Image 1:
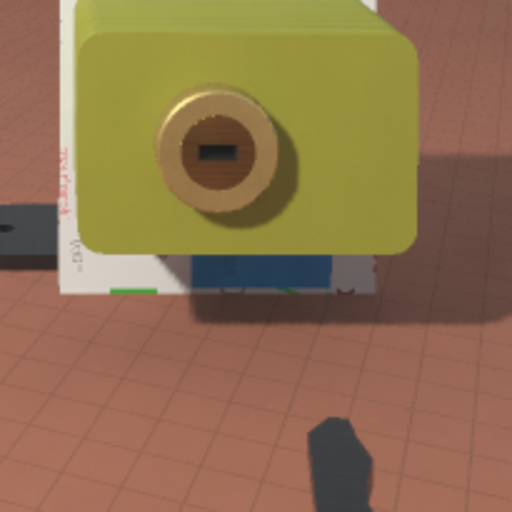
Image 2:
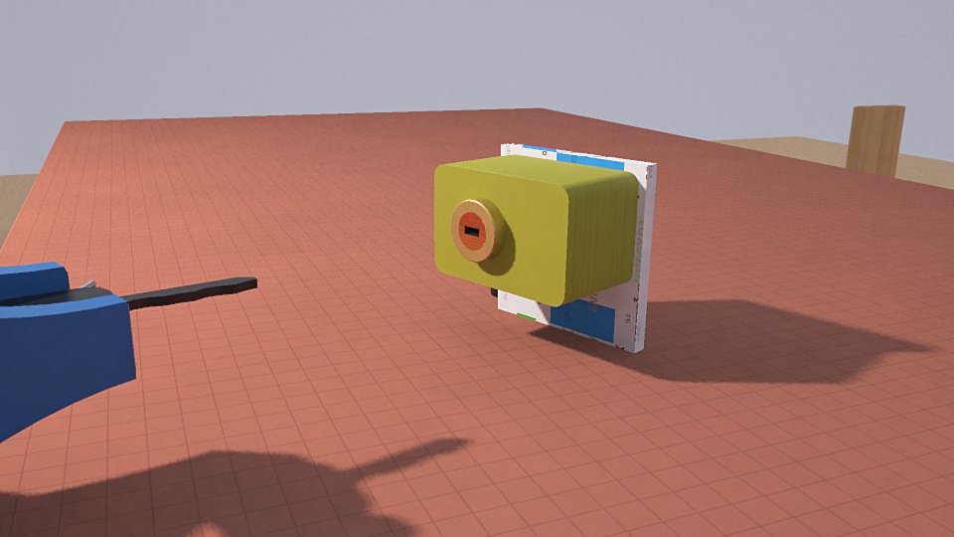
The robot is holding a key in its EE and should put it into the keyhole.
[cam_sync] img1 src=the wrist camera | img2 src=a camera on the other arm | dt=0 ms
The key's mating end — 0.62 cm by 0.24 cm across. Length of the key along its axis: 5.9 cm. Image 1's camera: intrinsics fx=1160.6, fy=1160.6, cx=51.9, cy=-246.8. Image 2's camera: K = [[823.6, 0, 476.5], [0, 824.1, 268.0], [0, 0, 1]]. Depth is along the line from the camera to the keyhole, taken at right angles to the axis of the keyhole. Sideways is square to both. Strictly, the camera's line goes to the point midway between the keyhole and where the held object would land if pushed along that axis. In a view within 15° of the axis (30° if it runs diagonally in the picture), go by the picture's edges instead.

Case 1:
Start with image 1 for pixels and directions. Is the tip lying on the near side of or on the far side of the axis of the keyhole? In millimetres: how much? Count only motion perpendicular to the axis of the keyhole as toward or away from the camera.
Far side, 0.5 mm
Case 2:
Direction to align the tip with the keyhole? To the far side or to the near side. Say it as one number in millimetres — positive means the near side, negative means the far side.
+0.5
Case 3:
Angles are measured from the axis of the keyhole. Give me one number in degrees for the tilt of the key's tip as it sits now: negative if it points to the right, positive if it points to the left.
-8.0°
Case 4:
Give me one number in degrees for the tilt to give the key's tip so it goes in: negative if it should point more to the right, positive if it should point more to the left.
+8.0°
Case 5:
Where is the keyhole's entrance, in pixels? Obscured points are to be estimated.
[218, 152]
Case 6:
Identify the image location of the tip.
[338, 430]
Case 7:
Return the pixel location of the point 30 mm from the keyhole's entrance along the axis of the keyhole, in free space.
[249, 228]
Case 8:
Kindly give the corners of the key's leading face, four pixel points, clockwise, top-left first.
[328, 416], [348, 418], [348, 443], [328, 441]
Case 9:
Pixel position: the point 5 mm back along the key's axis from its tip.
[343, 461]
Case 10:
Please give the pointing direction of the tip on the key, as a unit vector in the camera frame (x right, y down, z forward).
[0.15, 0.00, 0.99]
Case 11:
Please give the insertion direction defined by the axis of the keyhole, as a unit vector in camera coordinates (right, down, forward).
[0.00, 0.00, 1.00]
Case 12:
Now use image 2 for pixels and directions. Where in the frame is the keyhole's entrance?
[472, 231]
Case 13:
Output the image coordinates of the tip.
[255, 282]
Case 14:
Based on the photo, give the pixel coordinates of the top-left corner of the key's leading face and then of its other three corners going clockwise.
[254, 276], [257, 278], [257, 287], [254, 286]
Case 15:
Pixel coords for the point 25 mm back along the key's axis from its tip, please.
[152, 300]
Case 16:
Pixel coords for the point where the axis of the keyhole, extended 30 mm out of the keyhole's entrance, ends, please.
[398, 248]
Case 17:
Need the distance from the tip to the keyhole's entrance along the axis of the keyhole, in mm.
76.4 mm
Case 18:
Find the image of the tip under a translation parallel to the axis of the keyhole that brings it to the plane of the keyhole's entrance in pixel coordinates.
[473, 232]
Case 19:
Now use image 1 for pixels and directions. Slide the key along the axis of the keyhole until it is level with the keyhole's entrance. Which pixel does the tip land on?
[222, 154]
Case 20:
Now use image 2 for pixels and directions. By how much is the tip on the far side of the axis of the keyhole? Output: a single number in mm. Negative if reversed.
-0.5
